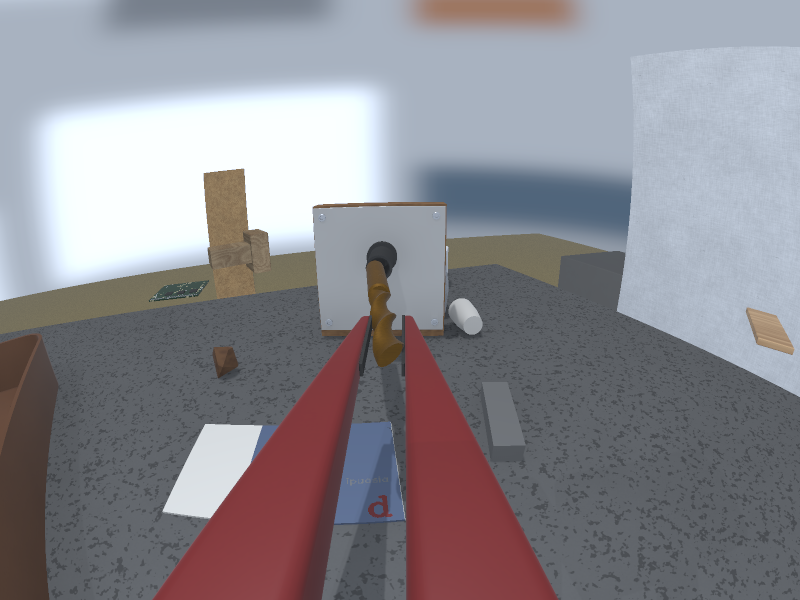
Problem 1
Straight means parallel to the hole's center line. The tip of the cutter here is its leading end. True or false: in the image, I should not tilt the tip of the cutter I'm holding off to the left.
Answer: True
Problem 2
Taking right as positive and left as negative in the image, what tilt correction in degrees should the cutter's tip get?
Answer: 7°
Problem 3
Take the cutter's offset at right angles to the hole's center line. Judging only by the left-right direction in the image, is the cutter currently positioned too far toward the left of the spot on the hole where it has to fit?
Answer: Yes
